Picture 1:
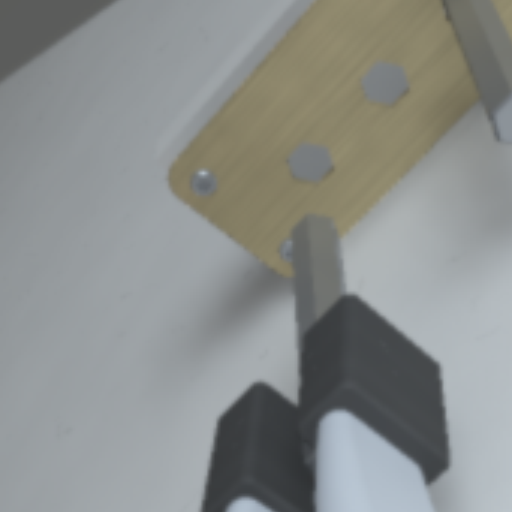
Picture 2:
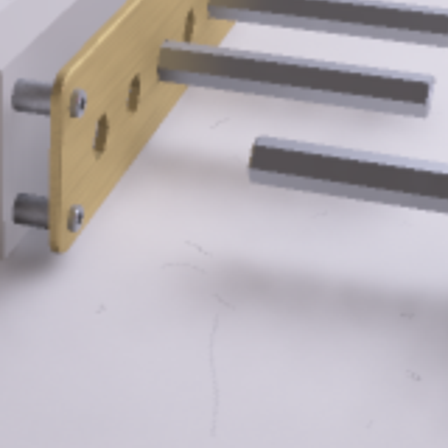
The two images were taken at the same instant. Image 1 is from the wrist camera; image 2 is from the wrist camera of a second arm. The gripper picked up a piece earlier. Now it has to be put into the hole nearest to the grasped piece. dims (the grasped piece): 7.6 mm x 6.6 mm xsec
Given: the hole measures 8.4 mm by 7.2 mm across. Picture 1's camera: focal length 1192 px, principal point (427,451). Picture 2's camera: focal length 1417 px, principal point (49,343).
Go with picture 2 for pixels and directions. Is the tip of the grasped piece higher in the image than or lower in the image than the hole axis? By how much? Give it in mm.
0 mm

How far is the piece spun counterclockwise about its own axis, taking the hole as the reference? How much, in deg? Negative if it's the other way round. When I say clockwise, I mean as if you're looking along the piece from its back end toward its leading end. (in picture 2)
0

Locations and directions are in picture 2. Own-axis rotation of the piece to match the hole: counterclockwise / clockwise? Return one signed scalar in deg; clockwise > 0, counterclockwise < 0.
0

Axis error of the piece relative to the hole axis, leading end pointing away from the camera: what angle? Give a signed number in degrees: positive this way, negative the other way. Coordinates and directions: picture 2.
0
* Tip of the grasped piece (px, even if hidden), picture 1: (315,233)
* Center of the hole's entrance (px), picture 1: (310,164)
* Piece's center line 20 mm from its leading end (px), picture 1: (321,300)
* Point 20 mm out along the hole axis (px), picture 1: (315,219)
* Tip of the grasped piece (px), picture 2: (252,158)
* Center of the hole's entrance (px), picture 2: (100,137)
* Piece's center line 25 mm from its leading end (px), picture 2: (413,183)
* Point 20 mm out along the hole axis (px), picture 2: (220,155)
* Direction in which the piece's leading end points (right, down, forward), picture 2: [-0.94, -0.19, 0.28]
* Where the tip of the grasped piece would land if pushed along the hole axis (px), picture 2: (100,135)
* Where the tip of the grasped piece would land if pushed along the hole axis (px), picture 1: (309,163)
